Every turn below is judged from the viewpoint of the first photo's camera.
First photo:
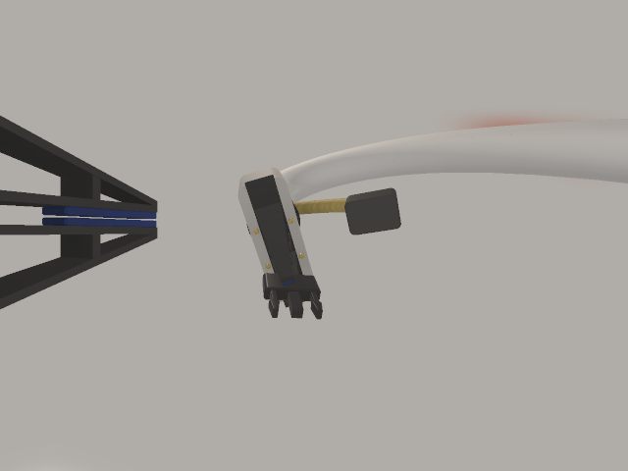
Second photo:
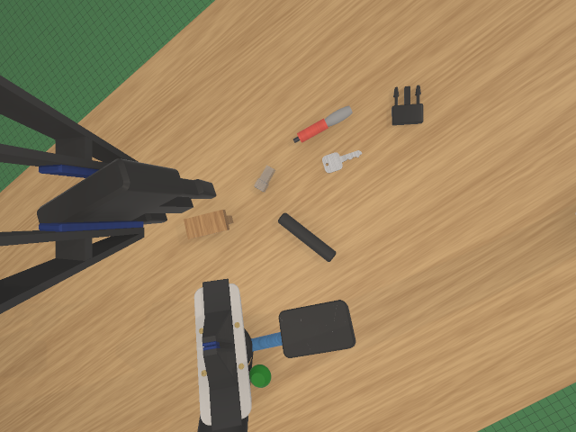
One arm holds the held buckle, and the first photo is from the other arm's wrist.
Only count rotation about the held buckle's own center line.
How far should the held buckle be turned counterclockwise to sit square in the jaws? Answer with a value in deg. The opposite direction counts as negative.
23
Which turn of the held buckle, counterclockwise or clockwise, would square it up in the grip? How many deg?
Counterclockwise, 23°
